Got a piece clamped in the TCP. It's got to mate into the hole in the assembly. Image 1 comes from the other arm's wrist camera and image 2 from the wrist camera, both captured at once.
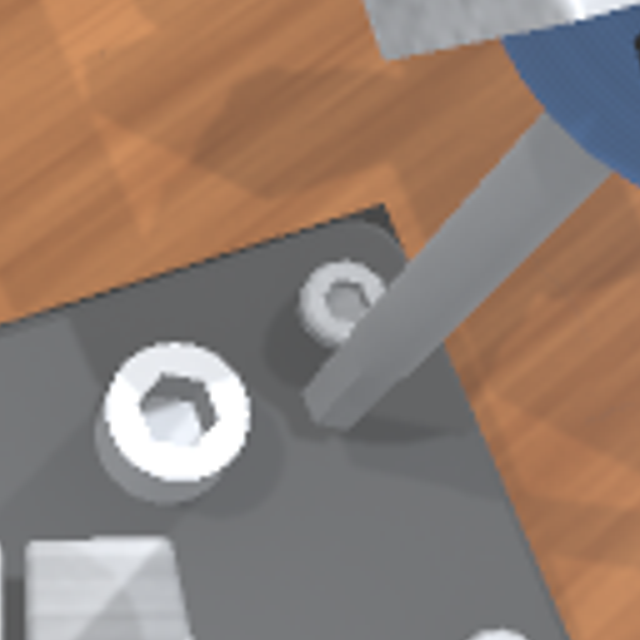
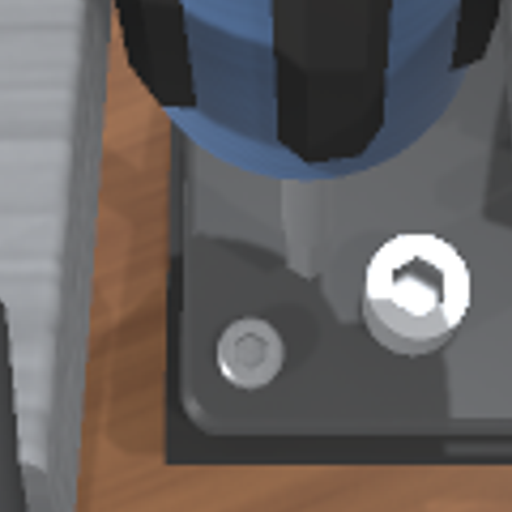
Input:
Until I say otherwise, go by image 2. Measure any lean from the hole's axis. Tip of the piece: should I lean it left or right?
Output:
Left.

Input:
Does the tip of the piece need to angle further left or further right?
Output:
Further left

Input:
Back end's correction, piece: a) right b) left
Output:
a

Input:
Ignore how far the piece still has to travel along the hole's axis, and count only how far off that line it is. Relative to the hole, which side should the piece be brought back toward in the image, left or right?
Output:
Right

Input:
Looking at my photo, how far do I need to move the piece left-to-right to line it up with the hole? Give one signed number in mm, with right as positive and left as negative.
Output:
+9.0 mm

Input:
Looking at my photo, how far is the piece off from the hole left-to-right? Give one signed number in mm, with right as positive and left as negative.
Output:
-9.0 mm
